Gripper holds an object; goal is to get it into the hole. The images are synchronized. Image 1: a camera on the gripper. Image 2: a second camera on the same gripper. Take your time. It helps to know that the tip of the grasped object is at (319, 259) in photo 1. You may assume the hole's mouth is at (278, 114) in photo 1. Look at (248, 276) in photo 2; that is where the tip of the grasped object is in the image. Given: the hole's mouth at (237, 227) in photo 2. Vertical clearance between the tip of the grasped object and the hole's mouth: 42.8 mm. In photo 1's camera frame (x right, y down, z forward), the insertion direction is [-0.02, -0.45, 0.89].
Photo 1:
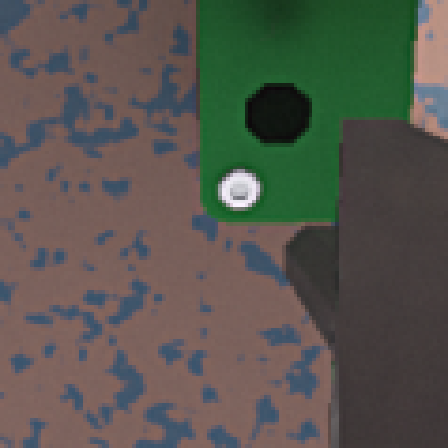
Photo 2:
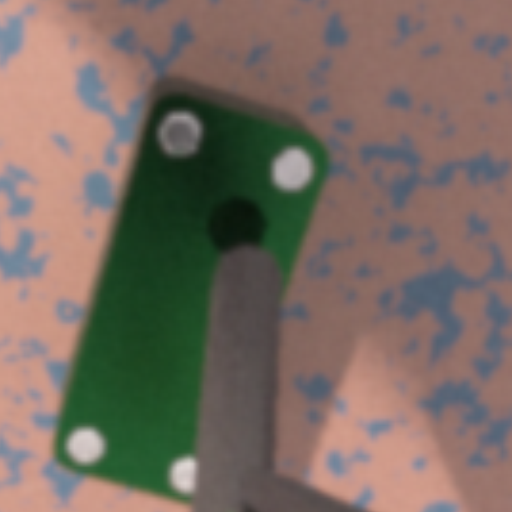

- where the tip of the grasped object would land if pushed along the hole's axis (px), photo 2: (226, 214)
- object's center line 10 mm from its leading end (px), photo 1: (326, 267)
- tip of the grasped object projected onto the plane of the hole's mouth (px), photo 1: (294, 123)

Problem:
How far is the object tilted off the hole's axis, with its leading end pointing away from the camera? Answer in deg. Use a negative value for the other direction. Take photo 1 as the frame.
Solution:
20.0

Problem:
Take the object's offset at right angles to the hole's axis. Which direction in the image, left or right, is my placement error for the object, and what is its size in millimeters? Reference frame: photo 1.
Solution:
Right, 1.9 mm
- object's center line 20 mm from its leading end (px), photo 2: (241, 372)

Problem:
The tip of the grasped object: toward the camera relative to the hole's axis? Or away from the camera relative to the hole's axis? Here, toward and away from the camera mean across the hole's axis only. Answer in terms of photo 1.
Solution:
away

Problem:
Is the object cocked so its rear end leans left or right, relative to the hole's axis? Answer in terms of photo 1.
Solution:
right

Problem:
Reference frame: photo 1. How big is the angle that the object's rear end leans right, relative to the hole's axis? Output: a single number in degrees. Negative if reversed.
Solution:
3.3
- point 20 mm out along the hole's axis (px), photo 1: (287, 170)
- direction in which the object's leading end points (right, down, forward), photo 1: [-0.02, -0.11, 0.99]
